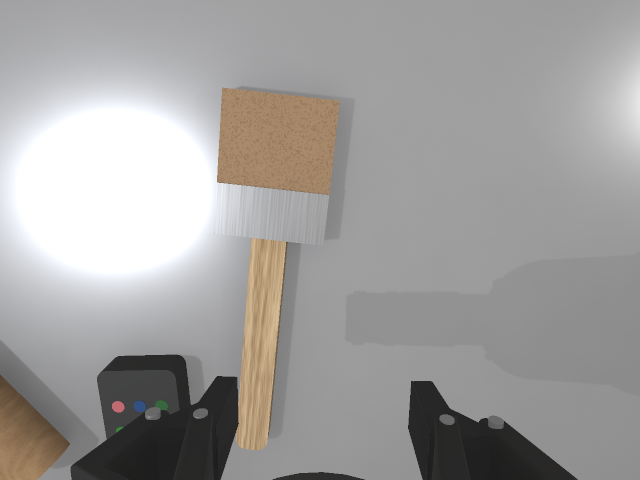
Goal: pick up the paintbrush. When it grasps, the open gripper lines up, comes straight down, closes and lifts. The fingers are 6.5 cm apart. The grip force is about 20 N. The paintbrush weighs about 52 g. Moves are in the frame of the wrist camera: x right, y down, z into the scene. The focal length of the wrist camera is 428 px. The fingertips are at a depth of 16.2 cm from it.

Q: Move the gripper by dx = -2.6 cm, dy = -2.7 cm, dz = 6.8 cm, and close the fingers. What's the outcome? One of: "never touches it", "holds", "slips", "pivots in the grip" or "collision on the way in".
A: holds

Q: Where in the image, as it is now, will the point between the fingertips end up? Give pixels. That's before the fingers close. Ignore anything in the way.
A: (275, 304)

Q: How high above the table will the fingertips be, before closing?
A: 0.8 cm

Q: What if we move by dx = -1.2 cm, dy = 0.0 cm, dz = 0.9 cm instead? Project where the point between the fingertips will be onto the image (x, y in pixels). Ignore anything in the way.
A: (294, 393)

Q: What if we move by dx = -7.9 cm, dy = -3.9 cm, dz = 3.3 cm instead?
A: (150, 289)

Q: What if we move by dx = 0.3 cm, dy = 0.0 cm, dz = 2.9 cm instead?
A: (328, 378)

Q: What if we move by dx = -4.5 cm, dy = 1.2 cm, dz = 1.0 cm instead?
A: (211, 421)
